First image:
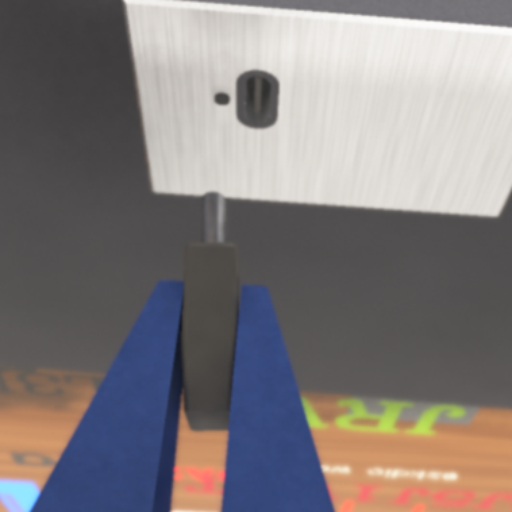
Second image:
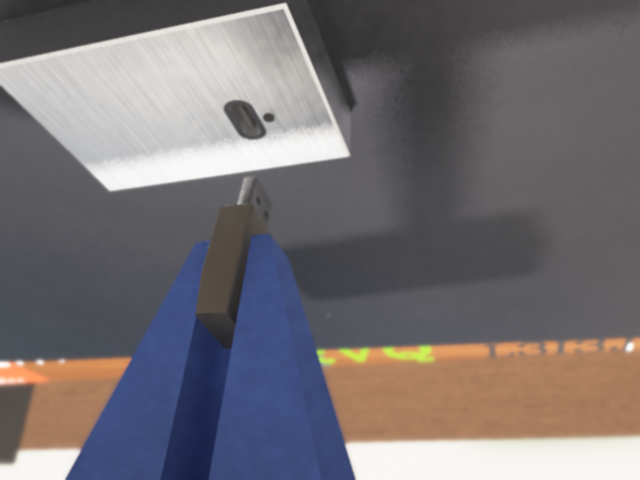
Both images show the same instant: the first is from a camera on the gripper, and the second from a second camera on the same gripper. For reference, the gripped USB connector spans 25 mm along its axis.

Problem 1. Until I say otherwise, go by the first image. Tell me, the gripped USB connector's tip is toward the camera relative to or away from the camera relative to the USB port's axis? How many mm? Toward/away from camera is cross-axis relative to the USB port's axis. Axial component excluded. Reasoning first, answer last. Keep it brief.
The first image: tip at (214, 206), USB port at (257, 100)
The second image: tip at (258, 192), USB port at (245, 120)
Let g be the gap along the axis, d the offset away from the first image's camera, and s the offset to the right in the first image
s ≈ -3.9 mm
In the first image it looks 12.4 mm out along the axis: 0.77 g + 0.64 d + 0.01 s = 12.4
In the second image it looks 11.0 mm out along the axis: 0.79 g - 0.57 d + 0.24 s = 11.0
Solving: g = 15.6 mm, d = 0.7 mm
Answer: 0.7 mm away
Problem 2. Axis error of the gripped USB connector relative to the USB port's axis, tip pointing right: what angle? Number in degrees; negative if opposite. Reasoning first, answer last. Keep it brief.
Tip at (214, 206)
20 mm back along its center line: (211, 374)
If it were straight, that would be at (197, 365)
The difference has a component of 13.8 px right
At about 9.46 px/mm, that's 13.8 / 9.46 = 1.5 mm
Its rear end leans asin(1.5 / 20) = 4° that way, so its tip points left
Answer: -4
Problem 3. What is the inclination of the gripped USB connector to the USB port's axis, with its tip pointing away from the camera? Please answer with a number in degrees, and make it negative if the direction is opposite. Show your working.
If it were straight, the gripped USB connector would be seen about 57° from end-on
It's seen about 65° from end-on
Its rear end leans 65 - 57 = 8° away from the camera, so its tip points toward the camera
Answer: -8
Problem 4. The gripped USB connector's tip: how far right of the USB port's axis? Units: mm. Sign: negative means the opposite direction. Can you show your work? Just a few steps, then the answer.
Tip at (214, 206), USB port at (257, 100)
Gap along the axis ≈ 15.7 mm
Pushed straight in, it lands at (225, 100)
Its miss has a component of 31.8 px left
Scale that way ≈ 8.11 px/mm
Offset = 31.8 / 8.11 = 3.9 mm
Answer: -3.9
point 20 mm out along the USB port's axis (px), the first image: (246, 238)
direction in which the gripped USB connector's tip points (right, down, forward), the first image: [-0.02, -0.94, 0.35]
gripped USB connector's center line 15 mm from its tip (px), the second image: (240, 270)
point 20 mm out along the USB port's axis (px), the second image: (234, 219)
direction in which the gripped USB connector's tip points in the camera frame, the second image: [0.13, -0.81, 0.57]
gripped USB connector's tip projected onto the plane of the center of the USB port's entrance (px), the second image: (265, 115)
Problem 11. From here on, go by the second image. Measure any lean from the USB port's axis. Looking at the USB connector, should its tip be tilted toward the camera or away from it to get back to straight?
toward
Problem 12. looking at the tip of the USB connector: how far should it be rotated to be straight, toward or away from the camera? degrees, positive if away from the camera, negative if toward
-6°
